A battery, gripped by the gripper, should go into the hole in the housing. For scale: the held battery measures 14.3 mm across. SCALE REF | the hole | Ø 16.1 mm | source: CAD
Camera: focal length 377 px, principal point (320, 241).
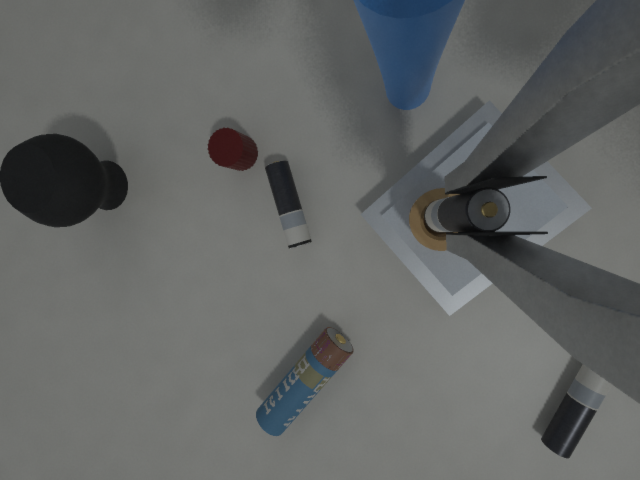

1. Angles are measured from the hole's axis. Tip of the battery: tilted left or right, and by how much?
Left by 12°
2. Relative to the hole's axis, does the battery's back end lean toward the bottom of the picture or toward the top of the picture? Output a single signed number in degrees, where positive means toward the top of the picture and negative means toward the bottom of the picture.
3
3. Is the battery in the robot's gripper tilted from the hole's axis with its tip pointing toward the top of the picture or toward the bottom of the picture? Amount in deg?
3° down
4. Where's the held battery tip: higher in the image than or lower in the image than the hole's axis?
higher
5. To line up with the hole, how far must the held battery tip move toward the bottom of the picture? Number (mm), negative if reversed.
1.8
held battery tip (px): (439, 215)
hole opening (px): (441, 219)
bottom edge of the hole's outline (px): (441, 237)
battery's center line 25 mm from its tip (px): (459, 213)
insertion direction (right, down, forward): [0.22, -0.08, 0.97]
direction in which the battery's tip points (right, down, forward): [0.01, -0.03, 1.00]
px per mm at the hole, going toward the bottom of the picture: 2.2
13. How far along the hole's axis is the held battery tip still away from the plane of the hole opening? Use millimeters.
Hard to tell from nearly end-on: probably 0 to 8 mm. A look from the side would help.
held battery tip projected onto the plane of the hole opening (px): (438, 215)
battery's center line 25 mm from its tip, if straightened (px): (445, 216)
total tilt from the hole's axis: 12°
